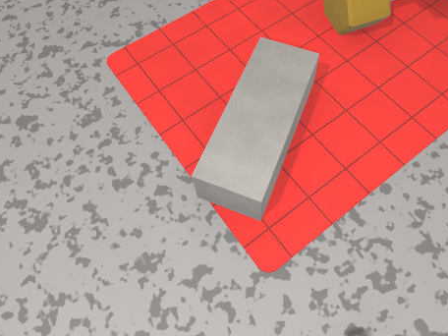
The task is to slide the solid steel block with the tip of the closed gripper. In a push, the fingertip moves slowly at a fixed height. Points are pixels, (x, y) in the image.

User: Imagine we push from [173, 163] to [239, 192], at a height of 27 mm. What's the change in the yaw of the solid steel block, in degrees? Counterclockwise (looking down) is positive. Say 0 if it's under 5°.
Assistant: 35
